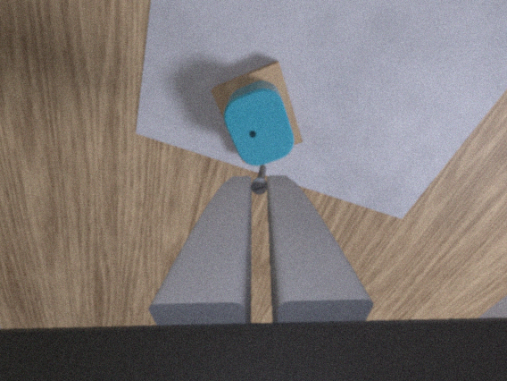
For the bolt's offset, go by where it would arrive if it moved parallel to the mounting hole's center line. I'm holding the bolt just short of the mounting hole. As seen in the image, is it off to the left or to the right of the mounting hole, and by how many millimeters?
To the right, 4.8 mm

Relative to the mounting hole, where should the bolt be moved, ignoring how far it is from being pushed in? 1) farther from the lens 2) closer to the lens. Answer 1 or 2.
2

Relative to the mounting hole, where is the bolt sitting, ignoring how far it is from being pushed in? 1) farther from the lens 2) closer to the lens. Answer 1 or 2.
1

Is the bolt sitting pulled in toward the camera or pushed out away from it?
Pushed out away from the camera, 0.9 mm.

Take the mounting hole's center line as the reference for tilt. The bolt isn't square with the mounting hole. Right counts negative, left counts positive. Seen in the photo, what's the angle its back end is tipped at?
6°
